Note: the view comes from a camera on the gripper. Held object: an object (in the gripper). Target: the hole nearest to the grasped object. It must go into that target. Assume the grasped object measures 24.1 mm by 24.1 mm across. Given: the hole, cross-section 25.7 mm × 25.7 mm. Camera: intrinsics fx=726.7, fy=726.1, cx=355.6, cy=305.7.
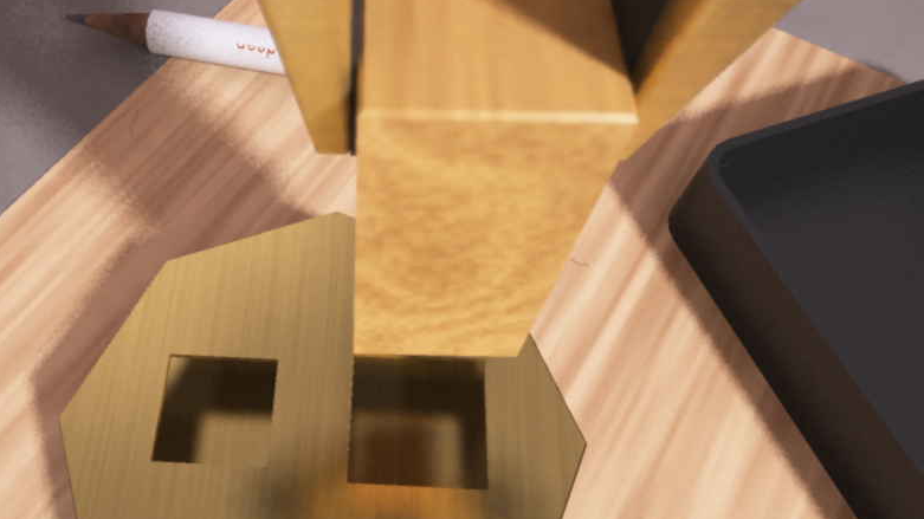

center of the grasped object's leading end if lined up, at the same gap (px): (436, 350)
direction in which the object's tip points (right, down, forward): [-0.01, 0.46, 0.89]
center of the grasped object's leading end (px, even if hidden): (432, 285)

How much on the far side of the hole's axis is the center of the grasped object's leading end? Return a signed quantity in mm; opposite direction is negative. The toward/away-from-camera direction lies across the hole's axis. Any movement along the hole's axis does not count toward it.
10.7

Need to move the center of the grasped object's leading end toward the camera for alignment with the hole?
yes

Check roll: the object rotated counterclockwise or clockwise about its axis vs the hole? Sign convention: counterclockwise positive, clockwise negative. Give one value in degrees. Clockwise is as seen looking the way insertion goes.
1.8

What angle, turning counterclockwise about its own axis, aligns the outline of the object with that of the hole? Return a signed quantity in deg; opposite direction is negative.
-1.8
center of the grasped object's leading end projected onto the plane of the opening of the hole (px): (415, 364)
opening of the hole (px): (418, 418)
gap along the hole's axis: 32.1 mm
